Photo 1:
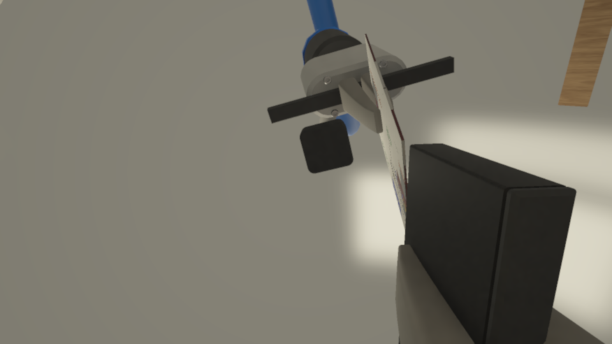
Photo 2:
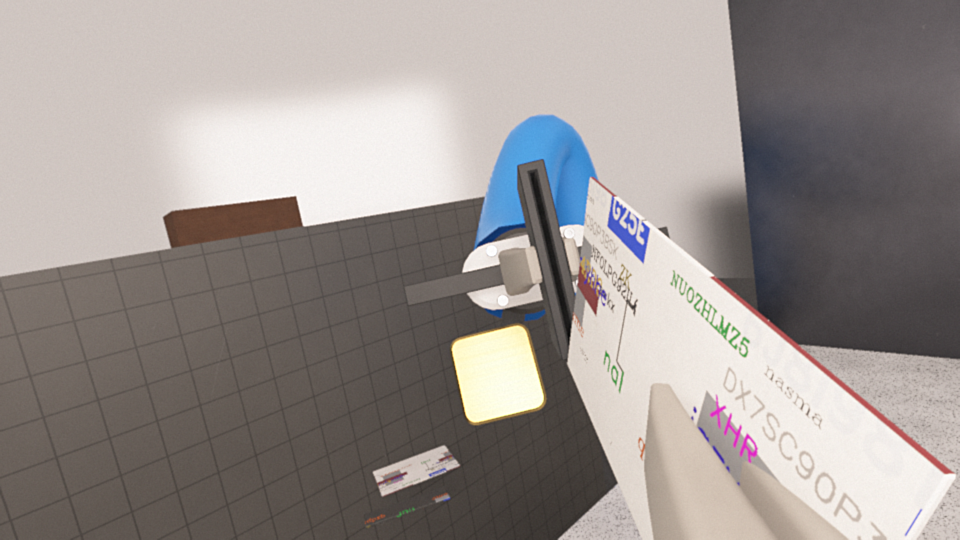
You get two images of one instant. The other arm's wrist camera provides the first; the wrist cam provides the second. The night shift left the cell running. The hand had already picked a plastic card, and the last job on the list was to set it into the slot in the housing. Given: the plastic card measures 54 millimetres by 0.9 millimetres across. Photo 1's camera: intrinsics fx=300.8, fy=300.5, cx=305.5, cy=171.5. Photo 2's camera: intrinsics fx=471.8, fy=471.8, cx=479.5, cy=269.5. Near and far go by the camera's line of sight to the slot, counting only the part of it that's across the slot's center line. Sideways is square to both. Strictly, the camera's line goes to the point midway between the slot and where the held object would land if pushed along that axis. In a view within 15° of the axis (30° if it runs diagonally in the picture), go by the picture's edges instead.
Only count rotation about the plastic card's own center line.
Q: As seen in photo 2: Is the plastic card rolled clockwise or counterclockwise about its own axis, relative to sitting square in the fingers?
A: clockwise
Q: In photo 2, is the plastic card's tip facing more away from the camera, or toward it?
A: away
